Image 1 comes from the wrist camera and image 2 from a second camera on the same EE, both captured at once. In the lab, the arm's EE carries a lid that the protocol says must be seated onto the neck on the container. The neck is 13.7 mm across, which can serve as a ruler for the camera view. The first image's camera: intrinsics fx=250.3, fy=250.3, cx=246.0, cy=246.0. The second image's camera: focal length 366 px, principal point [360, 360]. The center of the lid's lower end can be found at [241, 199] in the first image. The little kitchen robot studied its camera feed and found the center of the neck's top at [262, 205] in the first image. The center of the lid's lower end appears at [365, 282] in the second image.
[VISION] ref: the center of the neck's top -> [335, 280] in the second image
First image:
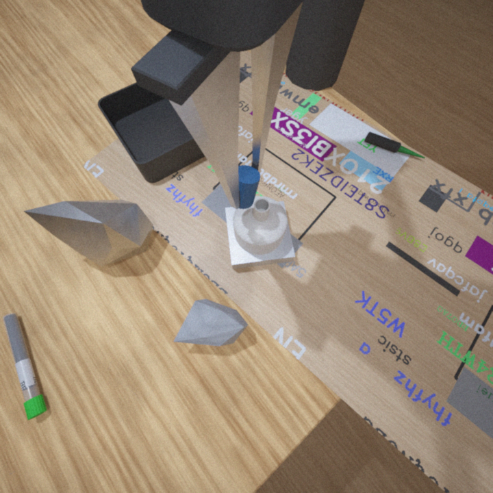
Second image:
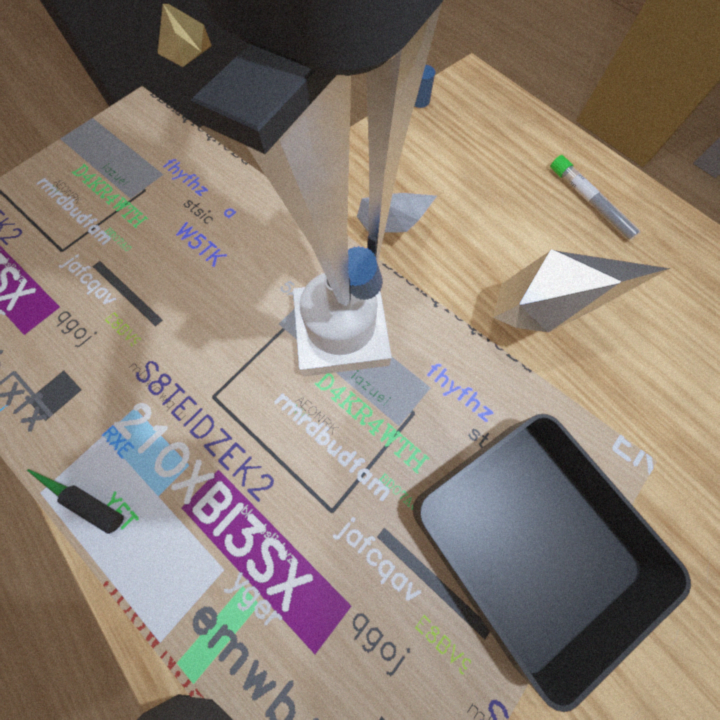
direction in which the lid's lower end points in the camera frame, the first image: [-0.17, 0.54, 0.82]
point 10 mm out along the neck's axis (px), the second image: [334, 271]
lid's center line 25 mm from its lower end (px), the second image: [357, 267]
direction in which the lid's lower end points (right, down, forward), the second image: [0.17, 0.10, 0.98]
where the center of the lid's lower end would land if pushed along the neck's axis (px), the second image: [365, 285]
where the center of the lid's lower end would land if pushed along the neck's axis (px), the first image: [241, 201]
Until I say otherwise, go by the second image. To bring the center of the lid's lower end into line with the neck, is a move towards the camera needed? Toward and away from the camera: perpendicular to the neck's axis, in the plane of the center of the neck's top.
no
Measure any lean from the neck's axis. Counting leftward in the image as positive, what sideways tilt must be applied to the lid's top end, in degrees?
-10.3°
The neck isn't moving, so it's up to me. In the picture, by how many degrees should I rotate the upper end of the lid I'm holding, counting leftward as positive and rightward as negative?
-10.3°
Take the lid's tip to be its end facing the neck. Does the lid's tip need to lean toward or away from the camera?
It needs to lean toward the camera.
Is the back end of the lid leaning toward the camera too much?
Yes
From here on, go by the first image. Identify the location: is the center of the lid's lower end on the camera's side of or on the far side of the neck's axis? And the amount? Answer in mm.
far side, 3 mm
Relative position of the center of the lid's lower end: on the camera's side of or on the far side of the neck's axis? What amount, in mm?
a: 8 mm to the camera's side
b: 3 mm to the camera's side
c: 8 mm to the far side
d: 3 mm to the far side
d
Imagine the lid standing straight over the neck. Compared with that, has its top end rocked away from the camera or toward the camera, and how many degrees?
Away from the camera, 14.1 degrees.
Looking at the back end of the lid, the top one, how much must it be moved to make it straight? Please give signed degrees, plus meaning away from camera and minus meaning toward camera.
-14.1°
